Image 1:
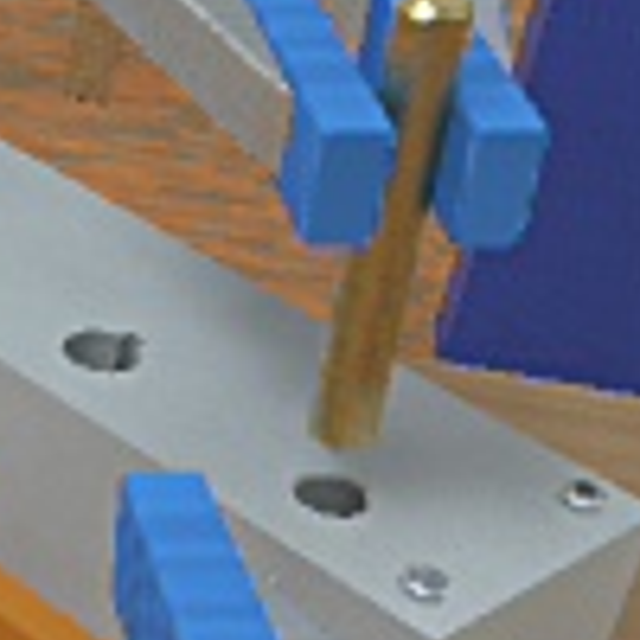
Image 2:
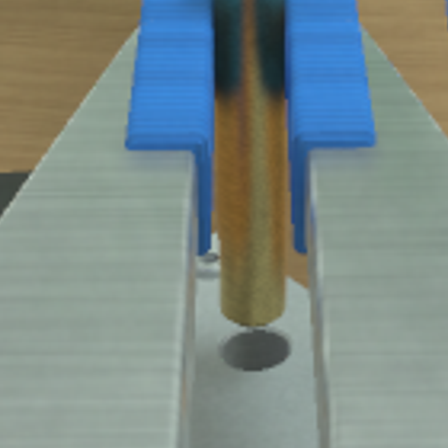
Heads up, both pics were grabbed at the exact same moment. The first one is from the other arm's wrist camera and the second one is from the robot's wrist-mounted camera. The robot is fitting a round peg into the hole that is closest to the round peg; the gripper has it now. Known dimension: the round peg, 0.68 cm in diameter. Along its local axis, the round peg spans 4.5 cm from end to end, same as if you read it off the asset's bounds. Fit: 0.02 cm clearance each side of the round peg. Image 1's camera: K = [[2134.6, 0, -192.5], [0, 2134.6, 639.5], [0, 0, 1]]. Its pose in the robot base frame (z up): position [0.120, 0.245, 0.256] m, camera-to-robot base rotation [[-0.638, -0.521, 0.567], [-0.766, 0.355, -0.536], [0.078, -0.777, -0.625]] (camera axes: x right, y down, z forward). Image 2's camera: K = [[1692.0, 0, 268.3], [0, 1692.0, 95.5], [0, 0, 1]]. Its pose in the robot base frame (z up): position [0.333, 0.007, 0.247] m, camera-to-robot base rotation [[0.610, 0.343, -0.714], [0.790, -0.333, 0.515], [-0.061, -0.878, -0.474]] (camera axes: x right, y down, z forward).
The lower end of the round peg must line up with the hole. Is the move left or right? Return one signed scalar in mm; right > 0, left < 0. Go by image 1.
1

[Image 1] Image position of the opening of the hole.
(331, 493)

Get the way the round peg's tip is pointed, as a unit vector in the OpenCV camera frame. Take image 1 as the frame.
[-0.02, 0.77, 0.63]

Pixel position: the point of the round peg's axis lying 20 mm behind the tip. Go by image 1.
(379, 255)

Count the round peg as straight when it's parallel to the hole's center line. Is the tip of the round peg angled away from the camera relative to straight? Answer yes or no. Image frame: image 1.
yes

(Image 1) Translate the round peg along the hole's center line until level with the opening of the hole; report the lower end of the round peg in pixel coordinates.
(327, 484)

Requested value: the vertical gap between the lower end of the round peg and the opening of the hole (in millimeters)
6

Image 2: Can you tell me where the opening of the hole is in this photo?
(255, 347)

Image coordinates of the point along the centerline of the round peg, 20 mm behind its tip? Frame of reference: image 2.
(250, 143)

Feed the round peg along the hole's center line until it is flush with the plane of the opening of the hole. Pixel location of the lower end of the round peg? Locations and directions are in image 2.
(256, 356)

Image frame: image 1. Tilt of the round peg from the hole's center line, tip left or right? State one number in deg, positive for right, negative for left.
2.8

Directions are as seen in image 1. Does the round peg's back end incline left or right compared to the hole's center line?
left

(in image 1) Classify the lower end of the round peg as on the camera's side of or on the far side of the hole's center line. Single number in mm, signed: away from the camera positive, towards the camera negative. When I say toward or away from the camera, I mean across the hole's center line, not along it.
1

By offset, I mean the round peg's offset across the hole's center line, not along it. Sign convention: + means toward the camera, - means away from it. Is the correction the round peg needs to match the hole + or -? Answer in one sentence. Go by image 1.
The correction is +.

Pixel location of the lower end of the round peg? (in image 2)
(252, 312)

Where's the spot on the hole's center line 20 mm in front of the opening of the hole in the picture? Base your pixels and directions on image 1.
(381, 316)

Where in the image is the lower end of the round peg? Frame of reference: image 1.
(340, 437)

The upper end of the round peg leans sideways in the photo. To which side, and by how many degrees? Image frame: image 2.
Right, 3.2°
